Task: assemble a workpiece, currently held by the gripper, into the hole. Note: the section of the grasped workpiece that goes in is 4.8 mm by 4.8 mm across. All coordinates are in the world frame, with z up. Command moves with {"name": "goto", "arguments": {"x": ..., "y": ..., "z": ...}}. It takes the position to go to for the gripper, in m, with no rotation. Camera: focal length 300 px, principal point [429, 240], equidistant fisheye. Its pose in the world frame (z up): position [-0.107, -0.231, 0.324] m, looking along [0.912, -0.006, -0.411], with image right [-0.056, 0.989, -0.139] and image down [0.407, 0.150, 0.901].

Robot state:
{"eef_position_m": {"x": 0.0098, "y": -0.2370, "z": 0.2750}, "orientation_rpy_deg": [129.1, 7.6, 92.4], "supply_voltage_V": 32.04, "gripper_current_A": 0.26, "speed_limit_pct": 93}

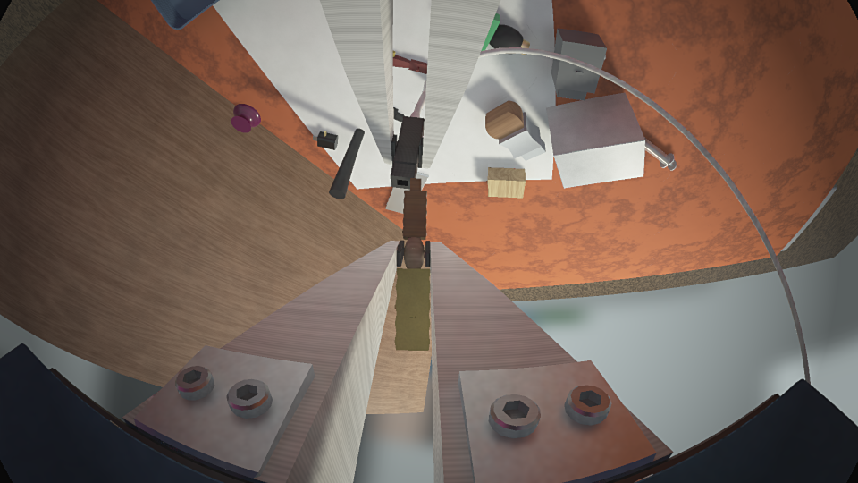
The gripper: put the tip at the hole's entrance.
{"name": "goto", "arguments": {"x": 0.0147, "y": -0.2434, "z": 0.2740}}
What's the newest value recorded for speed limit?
93%
